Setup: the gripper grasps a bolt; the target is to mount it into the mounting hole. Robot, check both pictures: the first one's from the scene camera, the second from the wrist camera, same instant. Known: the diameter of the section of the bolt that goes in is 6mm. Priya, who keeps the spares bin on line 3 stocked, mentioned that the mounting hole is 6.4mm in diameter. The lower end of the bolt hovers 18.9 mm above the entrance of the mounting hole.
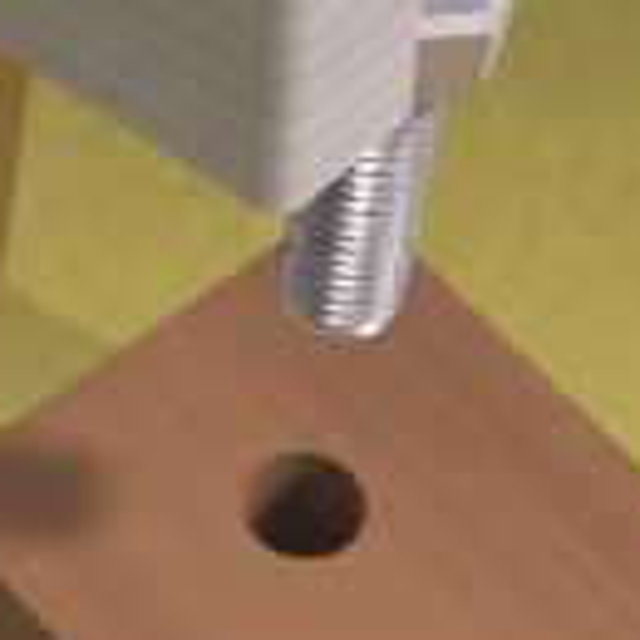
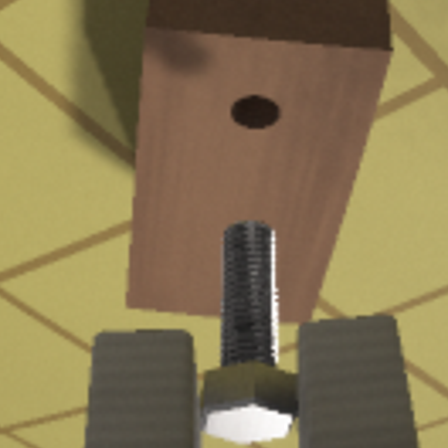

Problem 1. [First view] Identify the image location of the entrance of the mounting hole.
(304, 505)
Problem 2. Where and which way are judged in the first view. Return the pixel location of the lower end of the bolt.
(338, 290)
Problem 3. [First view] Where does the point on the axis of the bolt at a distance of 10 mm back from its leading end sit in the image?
(365, 157)
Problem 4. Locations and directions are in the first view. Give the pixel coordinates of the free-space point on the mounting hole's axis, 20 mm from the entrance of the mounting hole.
(337, 275)
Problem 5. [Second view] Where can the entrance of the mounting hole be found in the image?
(255, 112)
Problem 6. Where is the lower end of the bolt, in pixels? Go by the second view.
(248, 233)
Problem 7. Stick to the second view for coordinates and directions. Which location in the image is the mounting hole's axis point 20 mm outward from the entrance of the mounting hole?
(248, 240)
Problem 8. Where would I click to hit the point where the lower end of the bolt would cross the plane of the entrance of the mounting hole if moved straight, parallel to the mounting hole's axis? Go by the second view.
(255, 113)
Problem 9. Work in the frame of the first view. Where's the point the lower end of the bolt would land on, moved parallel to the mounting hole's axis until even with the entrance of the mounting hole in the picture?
(306, 507)
